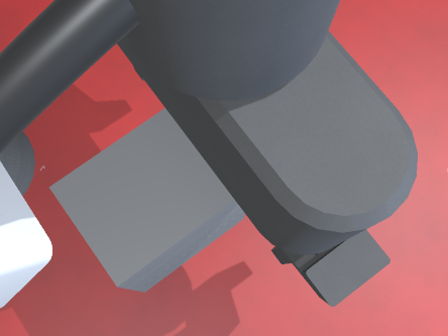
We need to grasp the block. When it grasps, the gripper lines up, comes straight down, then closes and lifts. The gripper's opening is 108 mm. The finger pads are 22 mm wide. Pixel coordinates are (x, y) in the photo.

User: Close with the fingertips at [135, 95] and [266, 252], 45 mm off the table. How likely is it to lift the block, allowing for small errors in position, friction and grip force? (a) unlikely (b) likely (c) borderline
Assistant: b
